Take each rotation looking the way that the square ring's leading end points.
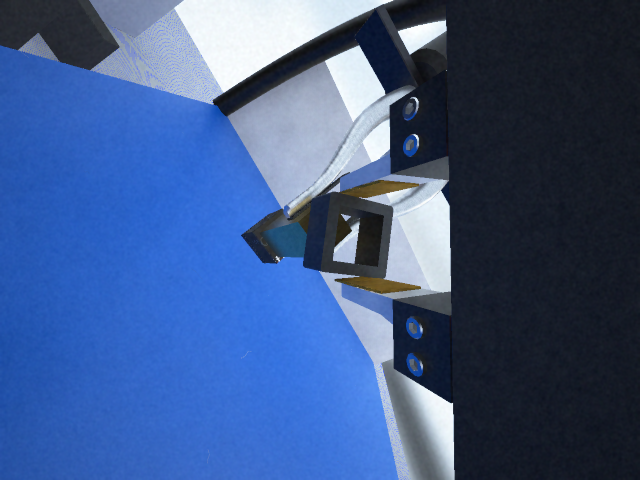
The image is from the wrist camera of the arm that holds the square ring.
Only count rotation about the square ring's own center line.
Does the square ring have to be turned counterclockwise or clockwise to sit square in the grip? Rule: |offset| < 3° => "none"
counterclockwise

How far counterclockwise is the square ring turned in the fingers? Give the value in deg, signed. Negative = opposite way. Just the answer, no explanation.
-10

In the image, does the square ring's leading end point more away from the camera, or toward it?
away
